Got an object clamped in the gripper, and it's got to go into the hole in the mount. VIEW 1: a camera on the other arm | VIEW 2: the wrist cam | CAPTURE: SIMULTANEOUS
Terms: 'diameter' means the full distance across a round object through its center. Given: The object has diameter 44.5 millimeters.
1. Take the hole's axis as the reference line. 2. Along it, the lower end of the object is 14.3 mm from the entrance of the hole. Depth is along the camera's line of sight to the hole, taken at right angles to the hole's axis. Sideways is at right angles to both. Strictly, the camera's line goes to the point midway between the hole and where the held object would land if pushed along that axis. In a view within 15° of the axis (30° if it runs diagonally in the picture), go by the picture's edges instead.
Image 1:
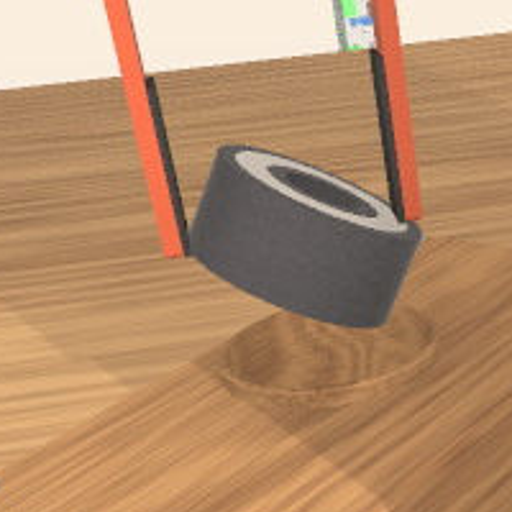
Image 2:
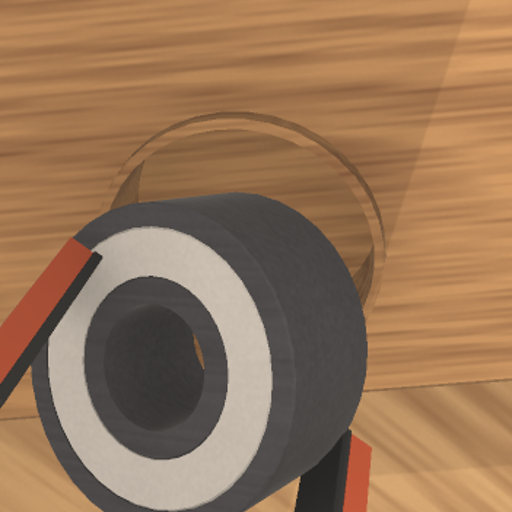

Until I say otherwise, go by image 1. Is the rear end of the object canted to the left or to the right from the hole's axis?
Right
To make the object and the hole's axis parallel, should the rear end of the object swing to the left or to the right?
Left
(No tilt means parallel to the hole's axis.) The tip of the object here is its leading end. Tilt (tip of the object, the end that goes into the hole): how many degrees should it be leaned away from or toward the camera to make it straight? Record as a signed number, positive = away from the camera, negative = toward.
2°
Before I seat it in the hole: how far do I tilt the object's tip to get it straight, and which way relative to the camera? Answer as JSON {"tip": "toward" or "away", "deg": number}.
{"tip": "away", "deg": 2}
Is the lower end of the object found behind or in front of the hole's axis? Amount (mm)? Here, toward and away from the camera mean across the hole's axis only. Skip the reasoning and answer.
Behind, 3.3 mm
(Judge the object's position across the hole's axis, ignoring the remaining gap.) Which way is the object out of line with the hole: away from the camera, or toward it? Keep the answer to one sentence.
It is out of line away from the camera.
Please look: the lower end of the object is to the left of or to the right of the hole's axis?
Left
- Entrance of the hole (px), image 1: (329, 342)
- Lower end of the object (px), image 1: (289, 279)
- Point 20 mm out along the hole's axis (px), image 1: (313, 254)
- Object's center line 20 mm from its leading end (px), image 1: (323, 192)
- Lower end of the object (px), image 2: (238, 337)
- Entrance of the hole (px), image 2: (239, 256)
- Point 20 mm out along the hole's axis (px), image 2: (214, 320)
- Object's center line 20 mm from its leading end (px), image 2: (154, 366)
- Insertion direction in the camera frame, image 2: [0.02, -0.29, 0.96]
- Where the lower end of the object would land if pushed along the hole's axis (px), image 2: (254, 291)
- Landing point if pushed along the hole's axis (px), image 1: (301, 340)
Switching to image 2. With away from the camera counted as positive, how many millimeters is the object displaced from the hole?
5.2 mm
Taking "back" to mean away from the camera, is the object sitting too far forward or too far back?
too far back
